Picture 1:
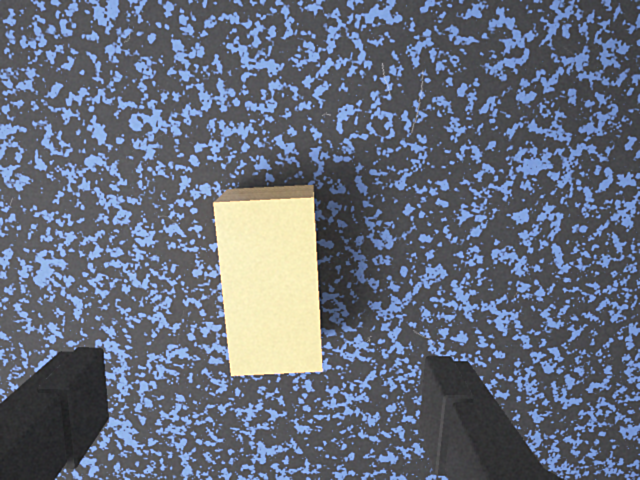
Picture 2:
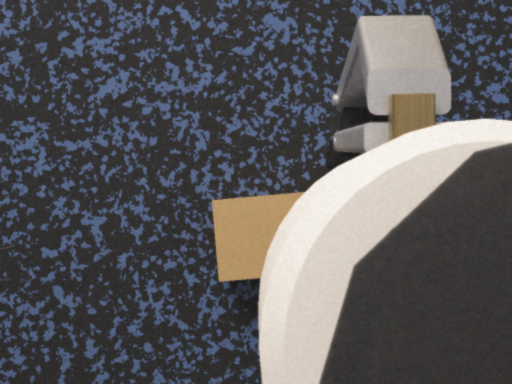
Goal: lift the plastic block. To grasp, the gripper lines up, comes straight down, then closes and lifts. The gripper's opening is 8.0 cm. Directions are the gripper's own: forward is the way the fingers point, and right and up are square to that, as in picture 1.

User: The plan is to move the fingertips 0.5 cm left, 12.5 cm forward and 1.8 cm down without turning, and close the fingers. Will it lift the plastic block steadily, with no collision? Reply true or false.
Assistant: true

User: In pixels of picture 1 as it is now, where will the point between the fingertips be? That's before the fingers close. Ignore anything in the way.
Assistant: (278, 287)

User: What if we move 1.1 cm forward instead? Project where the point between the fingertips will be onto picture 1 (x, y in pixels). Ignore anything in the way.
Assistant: (269, 366)

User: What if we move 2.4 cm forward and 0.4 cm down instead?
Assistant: (272, 357)

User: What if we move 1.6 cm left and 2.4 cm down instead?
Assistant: (205, 467)

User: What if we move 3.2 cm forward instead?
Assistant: (275, 333)

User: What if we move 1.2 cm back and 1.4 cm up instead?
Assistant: (261, 360)

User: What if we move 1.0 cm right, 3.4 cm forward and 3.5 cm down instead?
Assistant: (303, 428)

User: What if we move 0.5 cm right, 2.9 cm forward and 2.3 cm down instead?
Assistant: (289, 404)

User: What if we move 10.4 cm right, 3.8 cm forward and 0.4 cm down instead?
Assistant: (587, 343)
